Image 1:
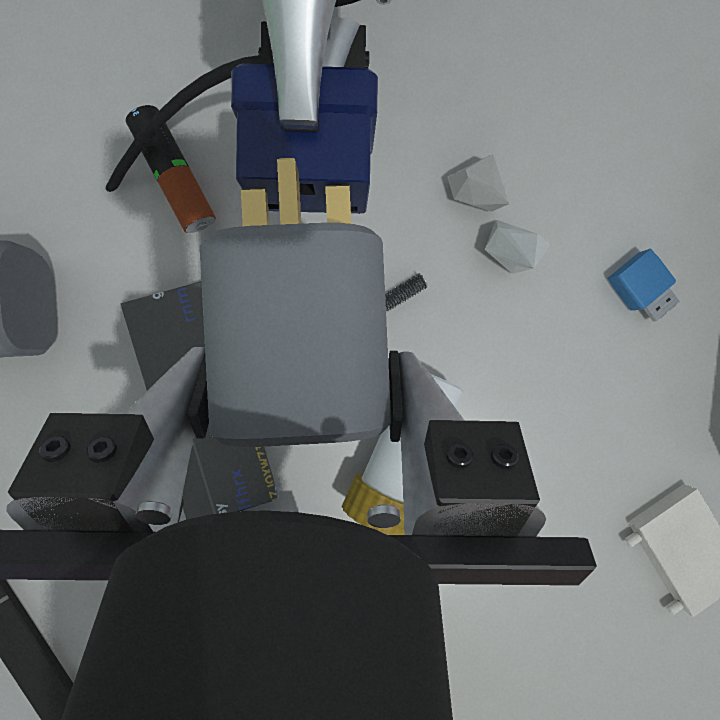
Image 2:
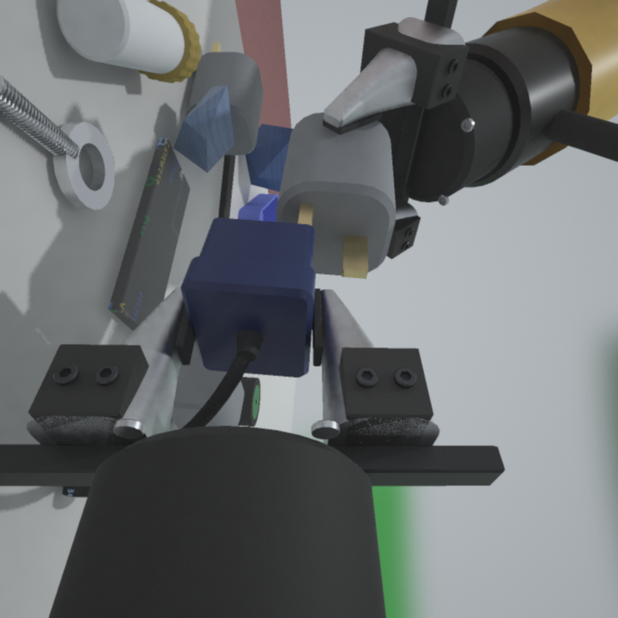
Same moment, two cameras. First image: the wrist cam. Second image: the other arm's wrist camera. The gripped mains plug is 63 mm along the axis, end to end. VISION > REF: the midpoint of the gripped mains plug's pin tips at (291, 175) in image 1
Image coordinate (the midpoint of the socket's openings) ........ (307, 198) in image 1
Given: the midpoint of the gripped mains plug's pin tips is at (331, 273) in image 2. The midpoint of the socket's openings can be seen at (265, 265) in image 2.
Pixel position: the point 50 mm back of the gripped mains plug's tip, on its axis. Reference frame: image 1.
(302, 378)
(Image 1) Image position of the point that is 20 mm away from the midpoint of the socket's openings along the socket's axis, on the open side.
(305, 267)
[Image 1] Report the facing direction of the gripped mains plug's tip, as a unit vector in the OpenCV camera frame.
[-0.05, -1.00, -0.02]
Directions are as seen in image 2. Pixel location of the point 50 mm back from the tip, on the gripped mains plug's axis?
(337, 179)
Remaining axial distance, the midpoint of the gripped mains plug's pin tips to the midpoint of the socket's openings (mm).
1.1 mm
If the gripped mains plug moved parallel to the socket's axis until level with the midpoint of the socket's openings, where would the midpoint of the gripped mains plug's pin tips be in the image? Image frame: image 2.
(331, 275)
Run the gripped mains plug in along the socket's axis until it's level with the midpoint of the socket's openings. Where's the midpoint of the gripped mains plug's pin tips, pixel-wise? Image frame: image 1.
(292, 171)
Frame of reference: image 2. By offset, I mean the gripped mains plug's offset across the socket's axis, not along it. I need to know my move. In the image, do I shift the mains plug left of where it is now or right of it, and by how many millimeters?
Left of it, 21.1 mm
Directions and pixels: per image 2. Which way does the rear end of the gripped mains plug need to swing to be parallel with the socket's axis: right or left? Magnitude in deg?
0°
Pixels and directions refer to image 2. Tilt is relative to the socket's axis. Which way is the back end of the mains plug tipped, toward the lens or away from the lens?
Toward the lens
